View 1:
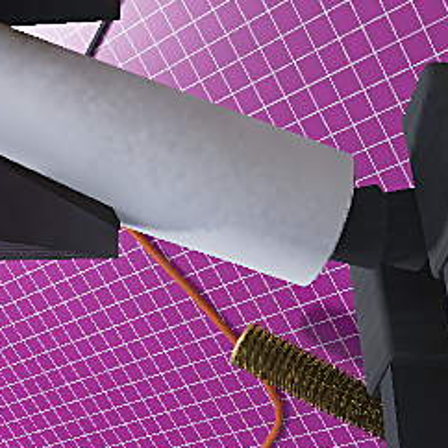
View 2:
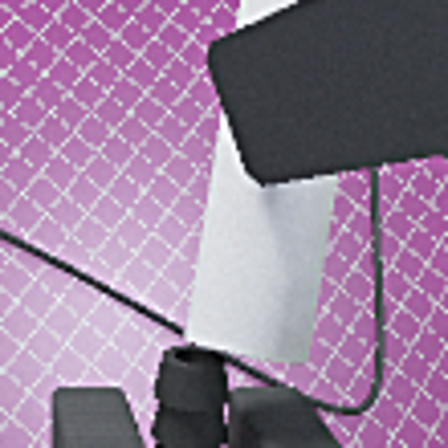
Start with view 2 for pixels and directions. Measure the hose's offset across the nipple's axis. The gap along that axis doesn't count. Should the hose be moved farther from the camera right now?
Yes
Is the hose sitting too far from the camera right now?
No
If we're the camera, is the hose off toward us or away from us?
toward us
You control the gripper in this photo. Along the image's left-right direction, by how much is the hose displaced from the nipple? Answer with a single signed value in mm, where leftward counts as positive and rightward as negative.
-6.2 mm
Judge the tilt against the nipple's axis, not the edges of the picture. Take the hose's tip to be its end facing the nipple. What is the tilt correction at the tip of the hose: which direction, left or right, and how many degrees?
Right, 6°
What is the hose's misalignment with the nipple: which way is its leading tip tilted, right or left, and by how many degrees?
Left, 6 degrees
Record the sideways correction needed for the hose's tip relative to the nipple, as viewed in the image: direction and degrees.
Right, 6°
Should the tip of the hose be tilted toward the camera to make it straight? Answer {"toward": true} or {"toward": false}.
{"toward": false}
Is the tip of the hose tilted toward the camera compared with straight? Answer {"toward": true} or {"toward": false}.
{"toward": true}
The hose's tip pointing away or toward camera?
toward
